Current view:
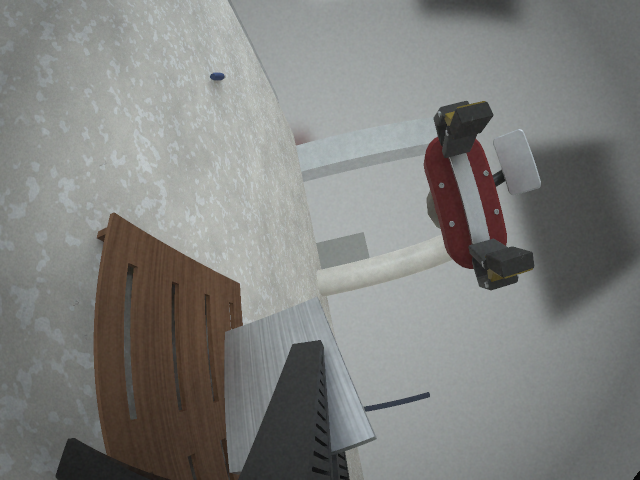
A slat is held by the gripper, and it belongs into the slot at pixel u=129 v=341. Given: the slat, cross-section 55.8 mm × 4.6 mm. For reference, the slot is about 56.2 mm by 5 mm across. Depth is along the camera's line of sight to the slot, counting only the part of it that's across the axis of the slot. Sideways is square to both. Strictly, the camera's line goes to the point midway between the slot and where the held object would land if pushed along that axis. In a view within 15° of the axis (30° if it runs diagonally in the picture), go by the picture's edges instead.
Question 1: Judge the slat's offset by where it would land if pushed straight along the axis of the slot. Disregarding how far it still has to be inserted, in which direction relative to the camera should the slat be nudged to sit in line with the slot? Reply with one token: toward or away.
toward
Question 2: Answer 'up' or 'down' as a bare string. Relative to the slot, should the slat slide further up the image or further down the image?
up
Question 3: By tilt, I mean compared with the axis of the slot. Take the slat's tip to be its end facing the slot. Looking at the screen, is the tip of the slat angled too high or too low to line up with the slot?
Too low
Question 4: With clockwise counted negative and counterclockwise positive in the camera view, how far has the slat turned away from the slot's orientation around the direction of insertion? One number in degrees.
-34°
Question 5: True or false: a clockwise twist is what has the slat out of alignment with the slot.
True
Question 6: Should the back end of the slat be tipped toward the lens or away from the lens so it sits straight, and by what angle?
Toward the lens, 4°
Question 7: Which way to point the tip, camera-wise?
Away from the camera.
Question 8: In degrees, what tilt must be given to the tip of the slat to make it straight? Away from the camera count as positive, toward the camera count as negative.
+4°
